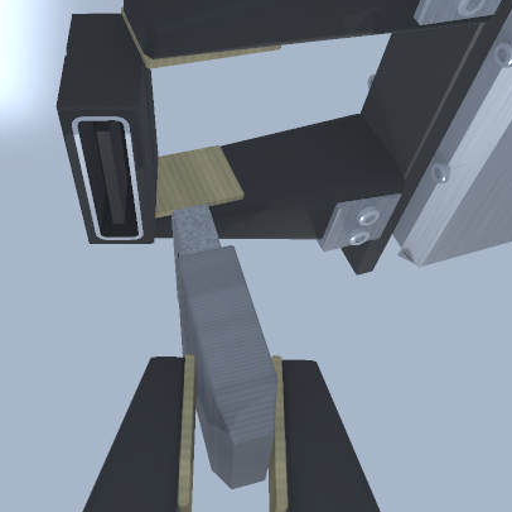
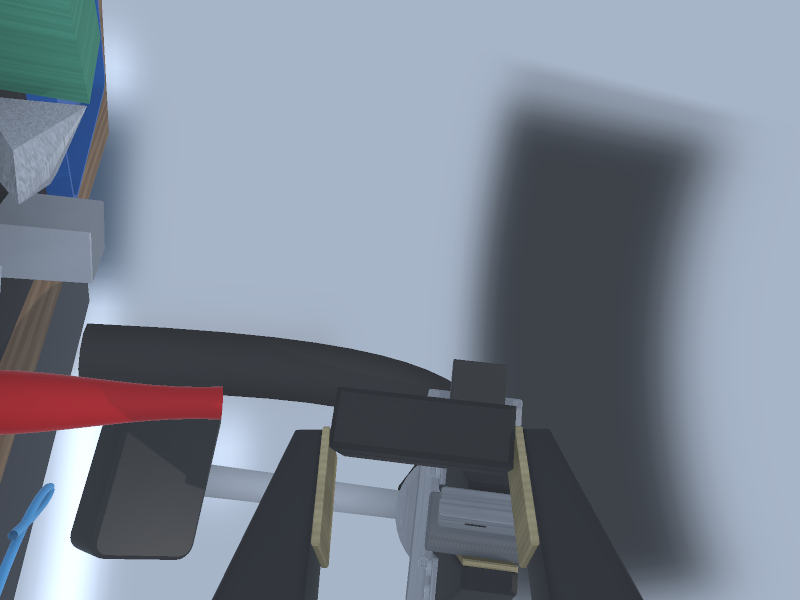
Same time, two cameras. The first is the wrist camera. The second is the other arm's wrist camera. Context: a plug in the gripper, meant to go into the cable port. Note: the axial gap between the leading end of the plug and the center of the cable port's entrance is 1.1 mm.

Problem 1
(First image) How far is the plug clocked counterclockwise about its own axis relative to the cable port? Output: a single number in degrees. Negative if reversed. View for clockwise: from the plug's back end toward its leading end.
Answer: 0
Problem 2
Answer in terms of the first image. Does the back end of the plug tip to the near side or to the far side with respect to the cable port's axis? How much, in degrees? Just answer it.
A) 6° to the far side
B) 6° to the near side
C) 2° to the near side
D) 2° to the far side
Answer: C
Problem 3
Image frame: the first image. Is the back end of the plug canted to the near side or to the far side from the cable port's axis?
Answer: Near side
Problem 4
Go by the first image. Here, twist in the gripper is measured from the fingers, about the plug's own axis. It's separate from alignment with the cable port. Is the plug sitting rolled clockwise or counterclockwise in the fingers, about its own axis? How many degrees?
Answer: 0°
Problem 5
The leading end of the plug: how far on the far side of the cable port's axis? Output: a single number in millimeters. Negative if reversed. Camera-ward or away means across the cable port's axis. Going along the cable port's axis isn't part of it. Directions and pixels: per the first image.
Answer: 20
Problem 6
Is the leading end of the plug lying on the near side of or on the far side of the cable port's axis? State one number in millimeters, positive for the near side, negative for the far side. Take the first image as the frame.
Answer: -20
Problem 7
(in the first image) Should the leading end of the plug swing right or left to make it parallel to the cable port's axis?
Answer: Right
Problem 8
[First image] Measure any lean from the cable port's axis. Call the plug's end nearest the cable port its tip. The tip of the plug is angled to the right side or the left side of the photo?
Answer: It is angled to the left side.
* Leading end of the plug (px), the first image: (191, 255)
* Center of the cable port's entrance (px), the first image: (111, 184)
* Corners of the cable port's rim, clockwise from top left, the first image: (76, 120), (123, 120), (139, 237), (101, 237)
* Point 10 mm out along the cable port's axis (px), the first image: (106, 231)
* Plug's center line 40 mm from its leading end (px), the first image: (247, 453)
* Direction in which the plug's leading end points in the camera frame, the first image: [-0.25, -0.76, 0.60]
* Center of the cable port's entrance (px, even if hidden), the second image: (424, 439)
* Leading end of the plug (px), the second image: (508, 508)
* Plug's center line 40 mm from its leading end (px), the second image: (489, 543)
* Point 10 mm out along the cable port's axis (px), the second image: (425, 443)
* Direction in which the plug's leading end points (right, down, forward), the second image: [-0.02, -0.56, -0.83]
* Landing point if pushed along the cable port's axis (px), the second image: (509, 508)
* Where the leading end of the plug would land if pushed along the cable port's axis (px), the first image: (191, 250)
